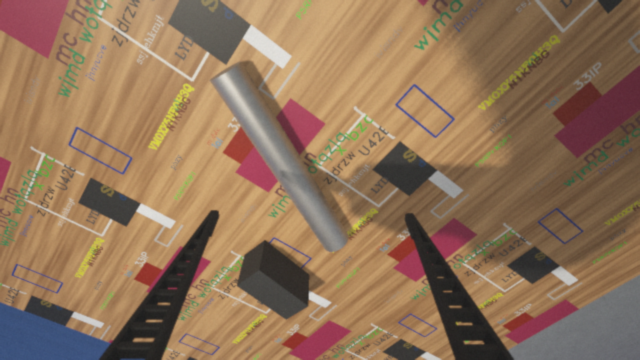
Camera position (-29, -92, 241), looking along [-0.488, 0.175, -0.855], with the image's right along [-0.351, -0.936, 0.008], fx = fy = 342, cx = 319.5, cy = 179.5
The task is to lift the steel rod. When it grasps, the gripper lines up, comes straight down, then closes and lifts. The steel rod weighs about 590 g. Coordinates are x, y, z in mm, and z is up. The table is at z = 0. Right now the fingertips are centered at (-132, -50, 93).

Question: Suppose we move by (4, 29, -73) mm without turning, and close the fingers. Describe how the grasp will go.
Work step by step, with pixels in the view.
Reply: Open fingertips: (205, 160) and (342, 162)
Their height above the table: 20 mm
Way in: clear.
The fingers overlap it by 4 mm from their tips.
They meet a corner or a slope.
That's too steep for friction to hold.
Answer: It slips out of the fingers as they lift.

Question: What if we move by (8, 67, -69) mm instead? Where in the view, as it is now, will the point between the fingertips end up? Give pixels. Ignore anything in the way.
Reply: (223, 176)

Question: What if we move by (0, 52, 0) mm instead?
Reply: (226, 241)

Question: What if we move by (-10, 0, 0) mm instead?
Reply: (318, 228)

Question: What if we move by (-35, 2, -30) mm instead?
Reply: (329, 228)

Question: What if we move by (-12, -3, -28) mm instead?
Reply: (323, 200)

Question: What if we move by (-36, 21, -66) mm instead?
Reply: (304, 205)

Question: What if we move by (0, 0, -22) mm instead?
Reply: (312, 192)
